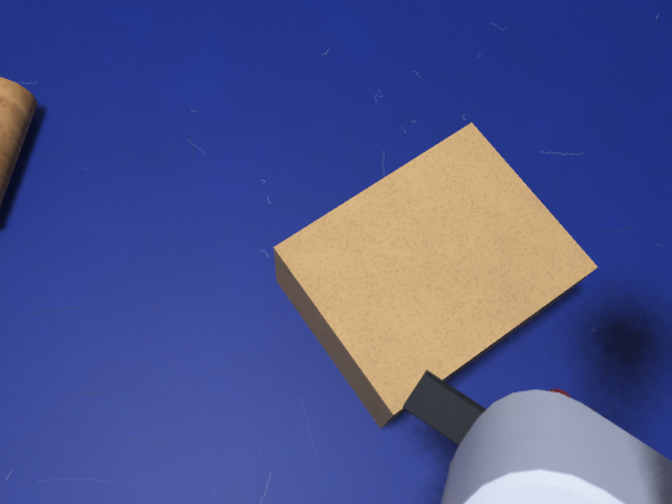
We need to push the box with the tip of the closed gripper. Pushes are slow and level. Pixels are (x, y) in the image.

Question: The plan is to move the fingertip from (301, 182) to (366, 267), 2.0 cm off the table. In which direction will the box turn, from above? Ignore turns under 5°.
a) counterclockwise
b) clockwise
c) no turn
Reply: a

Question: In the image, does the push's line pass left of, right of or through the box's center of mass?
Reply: Left of it

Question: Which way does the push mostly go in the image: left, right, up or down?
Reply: down
